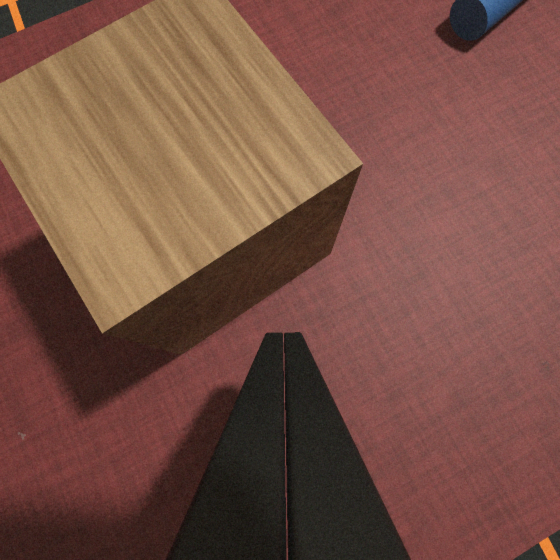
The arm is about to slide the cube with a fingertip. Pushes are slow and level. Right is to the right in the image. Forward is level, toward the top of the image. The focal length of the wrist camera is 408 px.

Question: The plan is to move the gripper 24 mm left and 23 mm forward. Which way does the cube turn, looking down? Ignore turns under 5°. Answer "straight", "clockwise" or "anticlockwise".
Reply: clockwise
